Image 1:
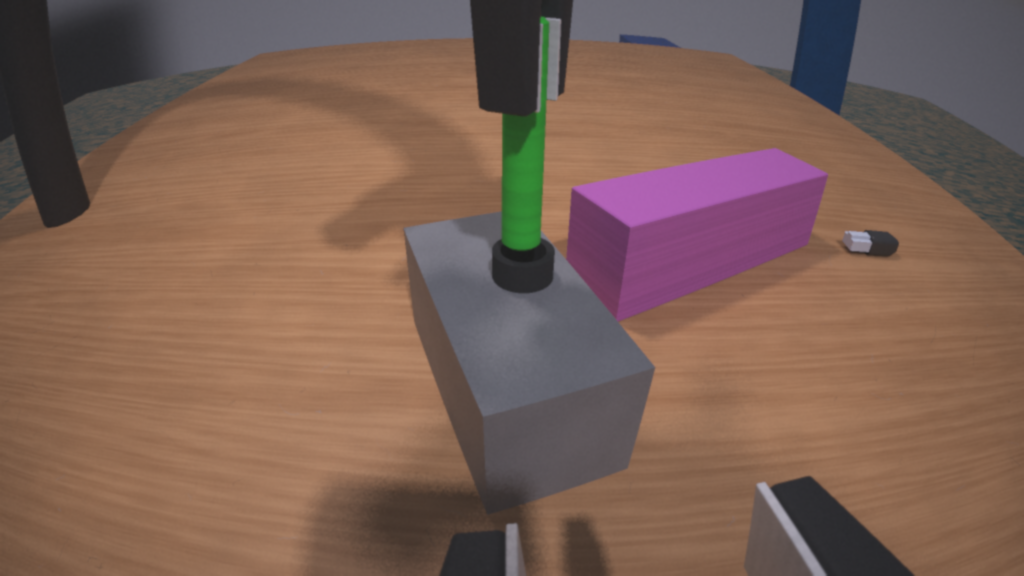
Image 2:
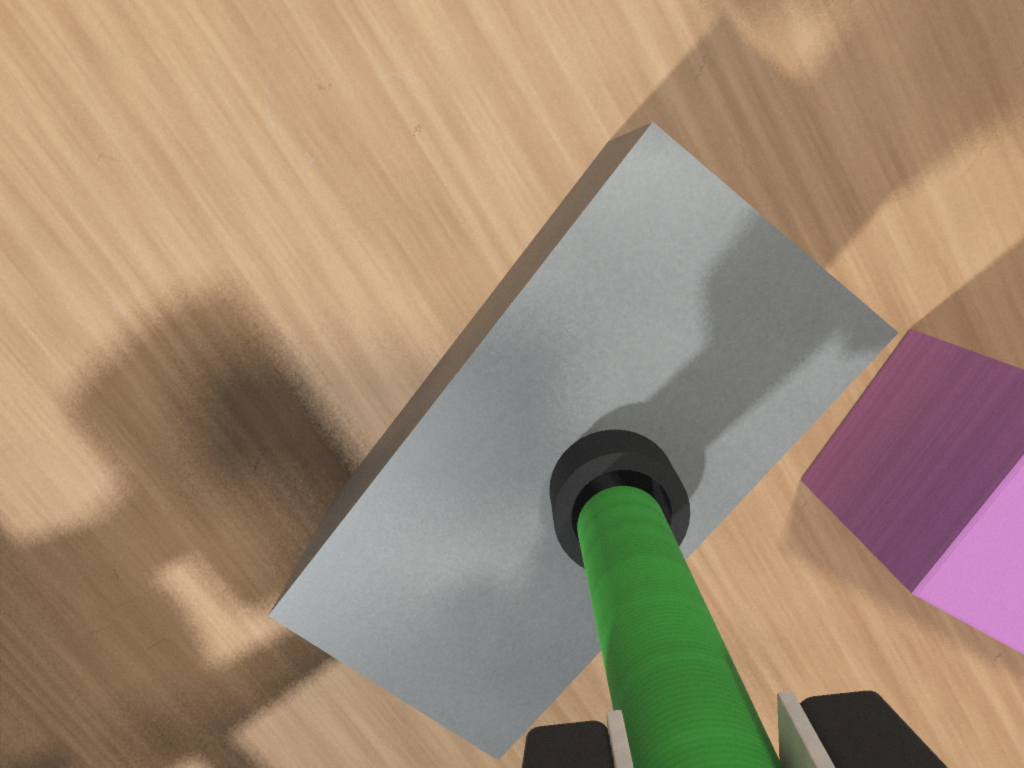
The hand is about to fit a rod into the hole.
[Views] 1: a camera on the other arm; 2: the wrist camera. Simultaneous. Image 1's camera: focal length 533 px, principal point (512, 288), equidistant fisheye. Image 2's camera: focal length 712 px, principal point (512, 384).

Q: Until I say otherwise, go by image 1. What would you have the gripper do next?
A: It's lined up and straight, so guide it straight in.
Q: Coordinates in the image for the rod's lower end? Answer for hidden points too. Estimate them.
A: (521, 242)
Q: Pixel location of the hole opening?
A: (523, 249)
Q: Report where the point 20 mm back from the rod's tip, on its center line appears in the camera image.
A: (522, 183)
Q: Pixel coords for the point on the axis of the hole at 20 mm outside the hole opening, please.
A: (525, 191)
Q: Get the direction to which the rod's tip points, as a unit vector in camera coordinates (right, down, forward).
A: [-0.01, 0.82, 0.57]
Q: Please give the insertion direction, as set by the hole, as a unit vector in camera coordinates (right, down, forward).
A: [-0.01, 0.82, 0.58]
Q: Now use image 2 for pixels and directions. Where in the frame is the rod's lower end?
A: (619, 522)
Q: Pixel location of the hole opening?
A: (621, 516)
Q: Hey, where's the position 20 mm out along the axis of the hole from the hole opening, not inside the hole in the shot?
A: (647, 593)
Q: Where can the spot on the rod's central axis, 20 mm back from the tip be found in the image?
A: (646, 603)
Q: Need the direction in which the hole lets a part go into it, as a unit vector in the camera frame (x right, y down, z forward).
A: [0.00, -0.27, 0.96]
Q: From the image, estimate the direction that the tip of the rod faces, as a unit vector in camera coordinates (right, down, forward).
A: [-0.01, -0.27, 0.96]
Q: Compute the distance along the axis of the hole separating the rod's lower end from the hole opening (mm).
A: 2.8
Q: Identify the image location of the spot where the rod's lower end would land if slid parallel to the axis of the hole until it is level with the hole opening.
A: (616, 513)
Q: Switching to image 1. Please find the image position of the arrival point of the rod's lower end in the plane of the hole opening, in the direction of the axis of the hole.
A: (520, 250)
